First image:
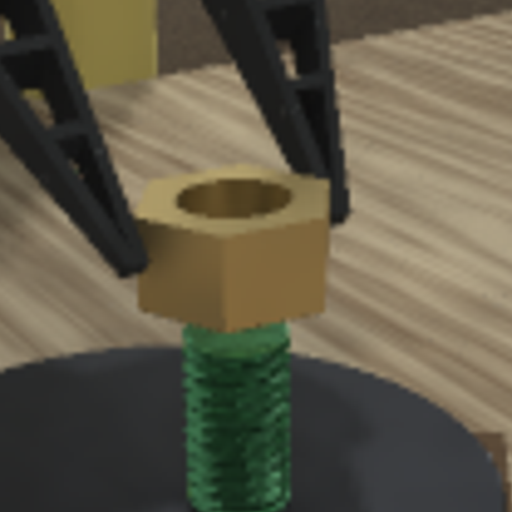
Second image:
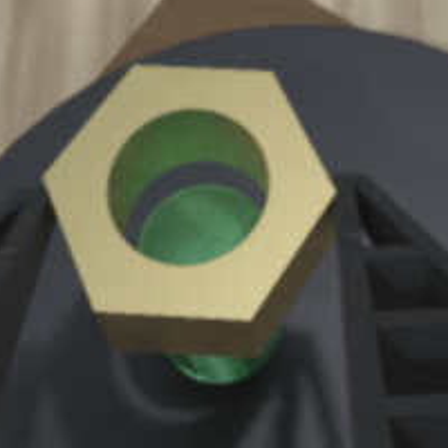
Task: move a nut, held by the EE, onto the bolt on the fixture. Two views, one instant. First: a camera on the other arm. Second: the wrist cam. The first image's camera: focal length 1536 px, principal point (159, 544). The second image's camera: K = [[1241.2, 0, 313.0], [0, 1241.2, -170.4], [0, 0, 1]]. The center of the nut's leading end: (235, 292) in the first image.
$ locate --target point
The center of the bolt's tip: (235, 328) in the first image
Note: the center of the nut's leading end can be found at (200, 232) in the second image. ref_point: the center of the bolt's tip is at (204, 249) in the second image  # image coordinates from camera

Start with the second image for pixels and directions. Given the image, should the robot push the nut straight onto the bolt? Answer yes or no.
Yes. It's lined up and straight, so guide it straight on.
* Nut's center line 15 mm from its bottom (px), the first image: (233, 209)
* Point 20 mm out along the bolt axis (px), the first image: (233, 220)
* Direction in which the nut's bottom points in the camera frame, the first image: [0.04, 0.85, 0.52]
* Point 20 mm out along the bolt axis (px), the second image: (192, 196)
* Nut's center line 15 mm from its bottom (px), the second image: (189, 190)
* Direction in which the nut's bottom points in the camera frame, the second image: [0.01, 0.61, 0.79]
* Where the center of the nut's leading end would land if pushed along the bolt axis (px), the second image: (204, 249)
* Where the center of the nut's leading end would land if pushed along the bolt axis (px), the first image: (236, 328)
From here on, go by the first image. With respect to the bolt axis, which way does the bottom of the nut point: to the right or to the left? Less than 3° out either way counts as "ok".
ok
